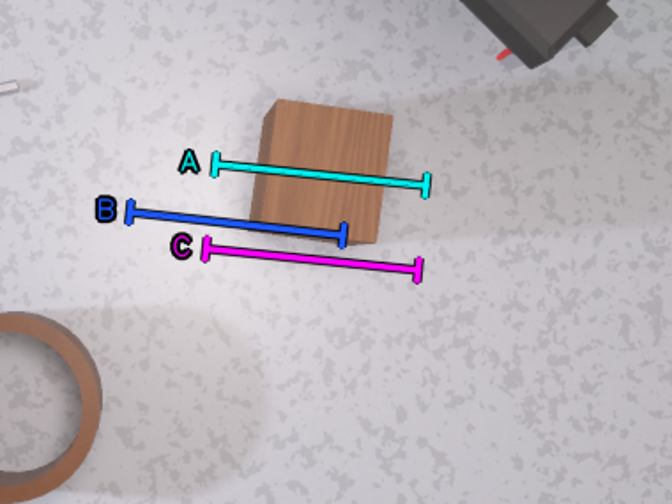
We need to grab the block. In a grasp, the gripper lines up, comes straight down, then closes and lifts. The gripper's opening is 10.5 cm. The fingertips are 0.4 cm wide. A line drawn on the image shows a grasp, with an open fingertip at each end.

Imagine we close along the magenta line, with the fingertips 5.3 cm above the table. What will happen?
The fingers miss it, and close on air.
